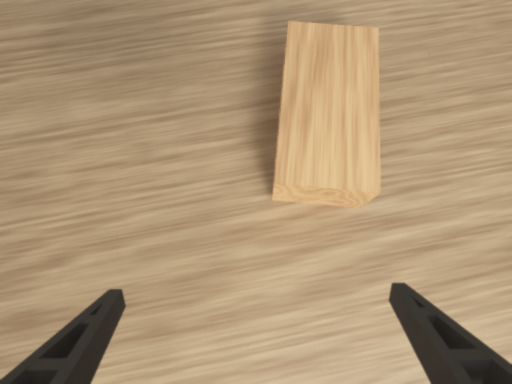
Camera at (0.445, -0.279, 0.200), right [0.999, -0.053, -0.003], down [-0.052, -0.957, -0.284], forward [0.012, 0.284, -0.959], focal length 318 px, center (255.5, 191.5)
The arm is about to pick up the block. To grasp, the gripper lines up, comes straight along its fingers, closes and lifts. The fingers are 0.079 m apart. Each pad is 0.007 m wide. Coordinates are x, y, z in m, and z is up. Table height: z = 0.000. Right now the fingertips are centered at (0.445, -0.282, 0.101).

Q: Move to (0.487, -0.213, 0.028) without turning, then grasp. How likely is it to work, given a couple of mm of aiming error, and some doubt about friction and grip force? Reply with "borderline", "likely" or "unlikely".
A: likely

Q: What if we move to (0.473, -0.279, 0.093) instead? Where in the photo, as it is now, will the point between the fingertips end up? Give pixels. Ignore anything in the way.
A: (342, 279)
